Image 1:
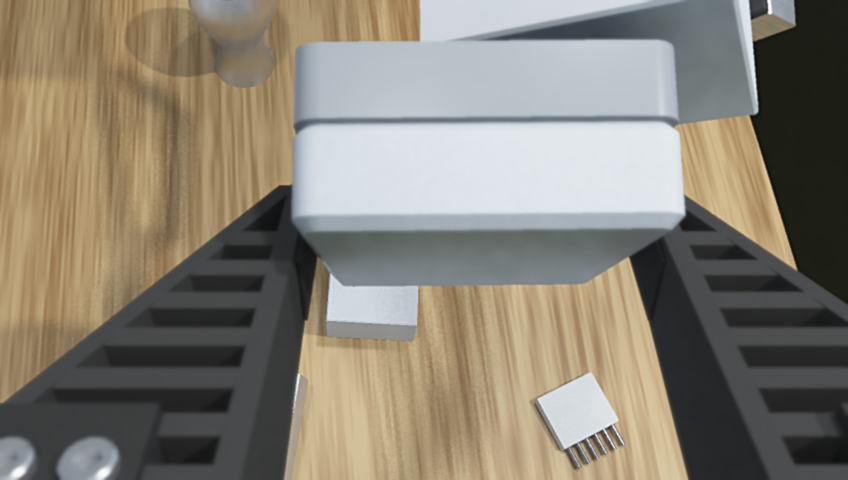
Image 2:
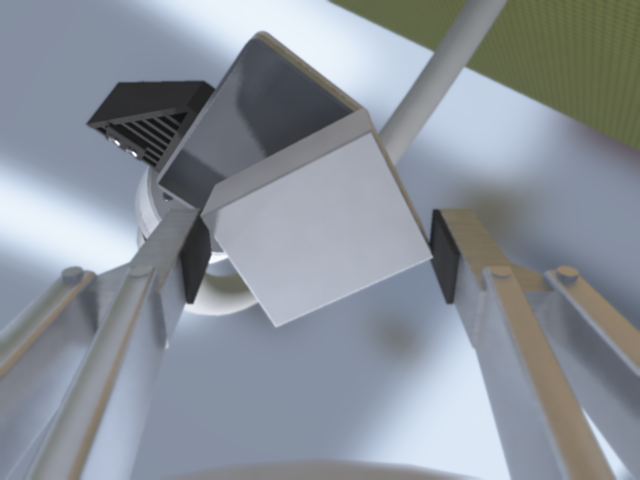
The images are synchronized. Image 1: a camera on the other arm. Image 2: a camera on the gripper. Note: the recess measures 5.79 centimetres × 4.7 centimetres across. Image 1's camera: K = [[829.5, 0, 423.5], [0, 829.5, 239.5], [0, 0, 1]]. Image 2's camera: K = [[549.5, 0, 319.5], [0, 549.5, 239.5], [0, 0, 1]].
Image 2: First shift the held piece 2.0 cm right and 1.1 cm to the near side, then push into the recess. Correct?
Not yet. That move goes the wrong way. Turn the held piece 24.9 degrees counterclockwise, as seen from its back end. Shift the held piece 2.0 cm left and 1.1 cm to the near side. Then push it straight in.
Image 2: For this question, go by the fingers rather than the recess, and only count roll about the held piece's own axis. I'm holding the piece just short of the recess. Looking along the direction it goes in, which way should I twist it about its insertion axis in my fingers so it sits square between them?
Clockwise
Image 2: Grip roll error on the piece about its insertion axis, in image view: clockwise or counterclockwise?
counterclockwise
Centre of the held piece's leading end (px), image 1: (608, 85)
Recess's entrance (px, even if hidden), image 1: (470, 117)
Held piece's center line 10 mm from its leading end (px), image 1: (605, 28)
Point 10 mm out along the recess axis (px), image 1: (469, 59)
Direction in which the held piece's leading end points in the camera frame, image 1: [0.01, 0.98, -0.18]
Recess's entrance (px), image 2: (263, 158)
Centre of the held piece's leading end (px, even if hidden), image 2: (319, 202)
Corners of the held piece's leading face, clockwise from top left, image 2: (218, 184), (363, 109), (418, 219), (281, 282)
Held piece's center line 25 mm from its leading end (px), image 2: (319, 235)
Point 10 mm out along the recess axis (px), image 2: (260, 168)
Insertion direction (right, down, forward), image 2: [0.00, -0.45, 0.89]
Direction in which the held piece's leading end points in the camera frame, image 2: [0.00, -0.45, 0.89]
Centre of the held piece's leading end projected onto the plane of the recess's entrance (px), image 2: (319, 196)
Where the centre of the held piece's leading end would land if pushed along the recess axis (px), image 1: (610, 117)
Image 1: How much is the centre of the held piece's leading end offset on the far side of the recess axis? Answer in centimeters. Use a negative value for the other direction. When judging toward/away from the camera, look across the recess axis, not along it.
0.4
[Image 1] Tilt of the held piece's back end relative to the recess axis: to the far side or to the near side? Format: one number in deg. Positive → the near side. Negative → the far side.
0.0
